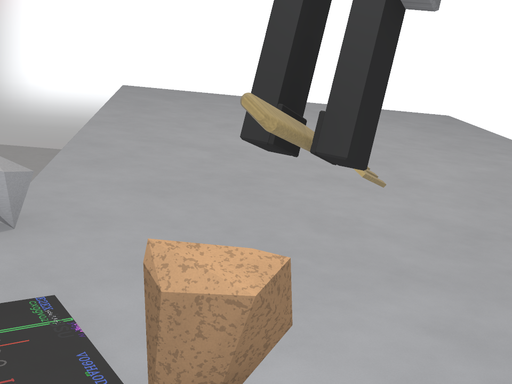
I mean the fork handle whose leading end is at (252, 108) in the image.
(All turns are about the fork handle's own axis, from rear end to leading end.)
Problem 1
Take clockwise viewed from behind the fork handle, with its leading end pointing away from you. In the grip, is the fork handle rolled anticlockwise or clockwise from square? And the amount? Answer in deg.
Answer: 31 deg anticlockwise
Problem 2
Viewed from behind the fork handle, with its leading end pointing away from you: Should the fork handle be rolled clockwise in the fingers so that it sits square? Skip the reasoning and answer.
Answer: yes
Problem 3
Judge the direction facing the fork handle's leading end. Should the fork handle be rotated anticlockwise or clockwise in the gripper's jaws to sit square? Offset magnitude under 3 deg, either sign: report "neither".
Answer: anticlockwise
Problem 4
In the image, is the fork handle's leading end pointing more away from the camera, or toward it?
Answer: toward
